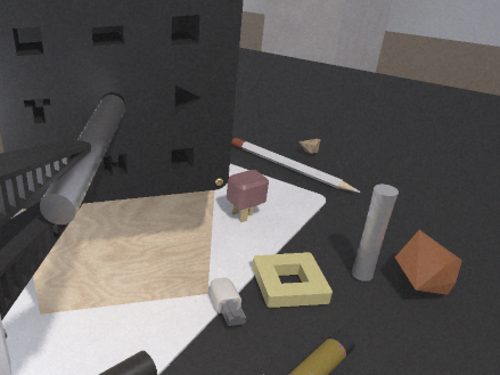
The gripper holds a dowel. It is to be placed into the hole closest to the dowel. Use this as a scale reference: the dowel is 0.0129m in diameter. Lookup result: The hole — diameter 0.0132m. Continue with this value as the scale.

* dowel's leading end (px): [112, 107]
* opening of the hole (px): [112, 105]
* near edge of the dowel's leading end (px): [109, 94]
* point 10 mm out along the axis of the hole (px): [114, 113]
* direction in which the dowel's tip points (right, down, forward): [0.18, -0.55, 0.81]
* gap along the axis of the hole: 2 mm
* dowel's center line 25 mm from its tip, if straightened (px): [118, 128]
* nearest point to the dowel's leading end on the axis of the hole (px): [112, 107]
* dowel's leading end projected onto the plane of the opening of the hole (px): [111, 105]
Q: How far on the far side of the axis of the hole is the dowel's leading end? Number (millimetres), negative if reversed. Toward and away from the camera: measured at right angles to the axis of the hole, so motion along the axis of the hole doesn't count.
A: 0
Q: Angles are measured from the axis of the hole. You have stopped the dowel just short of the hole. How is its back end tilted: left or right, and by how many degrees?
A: Left, 18°
